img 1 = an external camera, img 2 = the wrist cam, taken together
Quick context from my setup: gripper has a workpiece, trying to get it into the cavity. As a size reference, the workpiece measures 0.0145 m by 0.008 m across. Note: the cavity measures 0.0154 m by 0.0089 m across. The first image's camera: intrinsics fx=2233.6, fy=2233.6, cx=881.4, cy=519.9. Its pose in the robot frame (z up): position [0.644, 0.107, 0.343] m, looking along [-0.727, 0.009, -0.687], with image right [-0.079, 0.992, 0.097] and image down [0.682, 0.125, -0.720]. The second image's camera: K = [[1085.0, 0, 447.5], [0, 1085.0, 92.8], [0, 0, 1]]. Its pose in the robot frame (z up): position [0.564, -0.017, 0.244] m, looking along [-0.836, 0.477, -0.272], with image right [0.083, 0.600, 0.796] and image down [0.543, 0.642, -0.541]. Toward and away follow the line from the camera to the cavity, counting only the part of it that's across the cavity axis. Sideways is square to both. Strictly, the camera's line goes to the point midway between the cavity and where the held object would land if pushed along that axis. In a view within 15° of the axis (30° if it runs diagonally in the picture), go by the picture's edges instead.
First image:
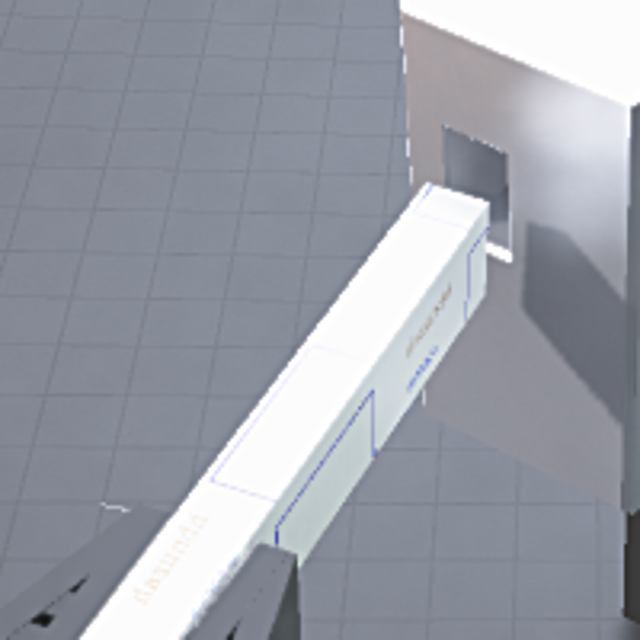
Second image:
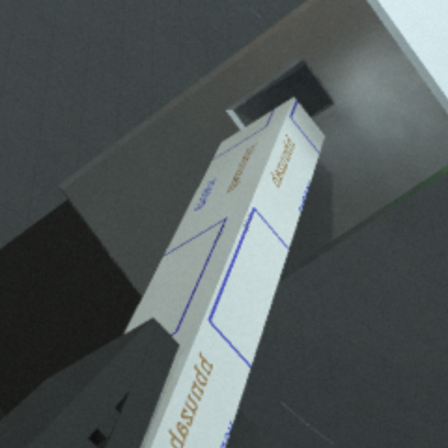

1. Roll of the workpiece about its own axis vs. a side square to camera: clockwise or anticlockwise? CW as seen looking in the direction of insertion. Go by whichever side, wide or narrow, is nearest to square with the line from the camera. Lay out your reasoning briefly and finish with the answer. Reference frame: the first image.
Across its tip, its midline runs from (426, 230) to (487, 248)
Square to the camera, that would run from (429, 219) to (483, 258)
So it's rolled about 26° anticlockwise
Final answer: Anticlockwise

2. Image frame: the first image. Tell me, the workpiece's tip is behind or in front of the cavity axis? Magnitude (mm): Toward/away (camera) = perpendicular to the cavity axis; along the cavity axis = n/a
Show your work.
The first image: tip at (456, 239), cavity at (476, 194)
The second image: tip at (273, 138), cavity at (281, 108)
Let g be the gap along the axis, d the offset away from the first image's camera, and s the offset downward in the first image
s ≈ 2.9 mm
In the first image it looks 5.4 mm out along the axis: 0.77 g + 0.64 d = 5.4
In the second image it looks 3.2 mm across the axis (down is positive): -0.64 d + 0.77 s = 3.2
Solving: g = 8.3 mm, d = -1.5 mm
Final answer: In front, 1.5 mm

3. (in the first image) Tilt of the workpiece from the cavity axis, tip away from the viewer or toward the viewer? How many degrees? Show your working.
If it were straight, the workpiece would be seen about 52° from end-on
It's seen about 44° from end-on
Its tail end leans 52 - 44 = 8° toward the viewer, so its tip points away from the viewer
Final answer: Away, 8°

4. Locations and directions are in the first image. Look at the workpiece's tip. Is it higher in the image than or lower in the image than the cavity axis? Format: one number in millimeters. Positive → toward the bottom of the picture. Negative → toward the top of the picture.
2.9

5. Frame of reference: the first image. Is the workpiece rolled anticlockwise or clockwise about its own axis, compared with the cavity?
Clockwise

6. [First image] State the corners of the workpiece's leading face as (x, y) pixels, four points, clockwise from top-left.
(427, 183), (488, 201), (485, 293), (426, 275)

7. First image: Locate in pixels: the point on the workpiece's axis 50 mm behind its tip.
(270, 498)

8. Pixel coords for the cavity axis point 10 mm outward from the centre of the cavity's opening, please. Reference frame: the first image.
(427, 231)

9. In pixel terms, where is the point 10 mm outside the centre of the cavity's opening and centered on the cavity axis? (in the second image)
(260, 122)

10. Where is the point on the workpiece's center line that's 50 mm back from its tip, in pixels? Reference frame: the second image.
(192, 333)

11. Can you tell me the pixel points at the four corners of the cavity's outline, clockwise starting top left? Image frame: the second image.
(231, 111), (301, 60), (333, 104), (262, 154)

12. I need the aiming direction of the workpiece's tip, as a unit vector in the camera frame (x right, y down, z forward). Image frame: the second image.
[0.04, -0.41, 0.91]

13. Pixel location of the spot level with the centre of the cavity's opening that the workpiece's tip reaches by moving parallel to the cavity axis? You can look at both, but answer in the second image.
(290, 126)

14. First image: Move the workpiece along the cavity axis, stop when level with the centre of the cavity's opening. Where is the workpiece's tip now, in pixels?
(497, 207)
